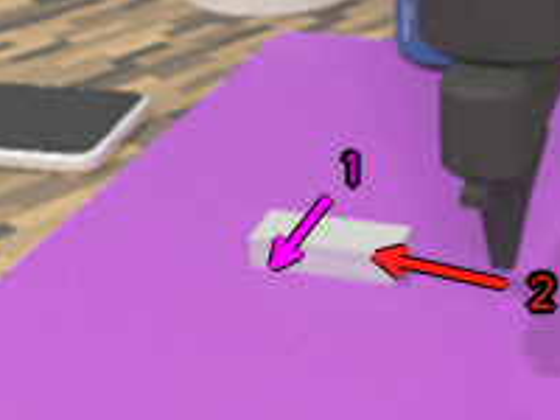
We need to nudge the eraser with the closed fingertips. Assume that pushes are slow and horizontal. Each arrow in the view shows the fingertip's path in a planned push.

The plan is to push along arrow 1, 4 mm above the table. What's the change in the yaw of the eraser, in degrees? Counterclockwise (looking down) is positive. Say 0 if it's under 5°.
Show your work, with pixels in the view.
The push goes from [326, 200] to [275, 264].
In the view, it goes mostly down.
The center of mass is at [331, 246]. Projected to the push's height, it's at [331, 251].
The push's line passes left of the center of mass.
Pushing down, left of the center of mass, turns it counterclockwise.
Answer: 48
